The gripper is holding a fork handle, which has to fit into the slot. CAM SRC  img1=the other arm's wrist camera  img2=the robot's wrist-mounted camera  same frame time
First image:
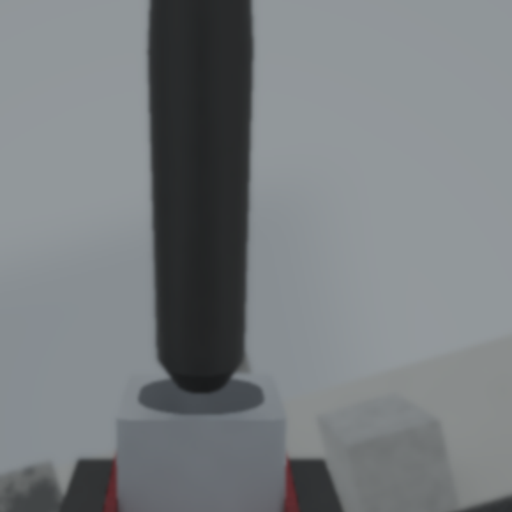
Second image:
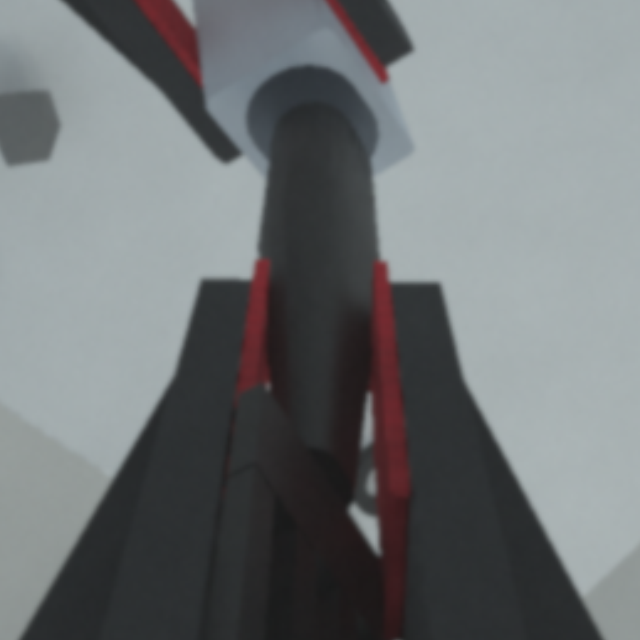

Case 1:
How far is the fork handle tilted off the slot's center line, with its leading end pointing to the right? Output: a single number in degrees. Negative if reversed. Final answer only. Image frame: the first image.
0.0
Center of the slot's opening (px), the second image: (313, 127)
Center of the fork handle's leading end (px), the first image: (201, 375)
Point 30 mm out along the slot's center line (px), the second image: (351, 273)
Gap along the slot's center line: 1.8 mm
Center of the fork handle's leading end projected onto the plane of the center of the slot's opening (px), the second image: (320, 137)
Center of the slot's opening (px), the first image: (201, 394)

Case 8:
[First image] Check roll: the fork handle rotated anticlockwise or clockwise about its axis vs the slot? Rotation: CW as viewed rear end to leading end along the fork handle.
Clockwise
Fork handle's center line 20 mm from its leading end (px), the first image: (201, 216)
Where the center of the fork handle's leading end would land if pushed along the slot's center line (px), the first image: (201, 390)
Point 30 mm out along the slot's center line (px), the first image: (201, 131)

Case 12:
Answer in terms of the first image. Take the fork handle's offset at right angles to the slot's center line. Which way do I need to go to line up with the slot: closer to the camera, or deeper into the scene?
Closer to the camera.

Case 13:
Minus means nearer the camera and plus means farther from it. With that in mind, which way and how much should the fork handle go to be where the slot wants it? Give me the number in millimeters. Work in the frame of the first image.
-1.9 mm
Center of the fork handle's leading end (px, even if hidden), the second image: (322, 145)

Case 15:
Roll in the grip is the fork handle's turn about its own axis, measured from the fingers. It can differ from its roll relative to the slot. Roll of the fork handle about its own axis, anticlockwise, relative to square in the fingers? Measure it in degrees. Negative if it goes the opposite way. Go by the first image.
30.6
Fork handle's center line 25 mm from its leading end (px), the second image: (321, 220)

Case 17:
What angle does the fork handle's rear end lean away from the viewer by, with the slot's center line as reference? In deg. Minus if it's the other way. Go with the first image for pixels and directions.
-16.4

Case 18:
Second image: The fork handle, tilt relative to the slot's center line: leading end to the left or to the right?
Right

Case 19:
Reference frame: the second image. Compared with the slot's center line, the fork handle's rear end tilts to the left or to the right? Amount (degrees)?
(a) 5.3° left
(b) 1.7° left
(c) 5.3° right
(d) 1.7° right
a

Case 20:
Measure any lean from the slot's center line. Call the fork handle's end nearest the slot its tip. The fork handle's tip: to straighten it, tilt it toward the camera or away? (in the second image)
Toward, by 15.5°.
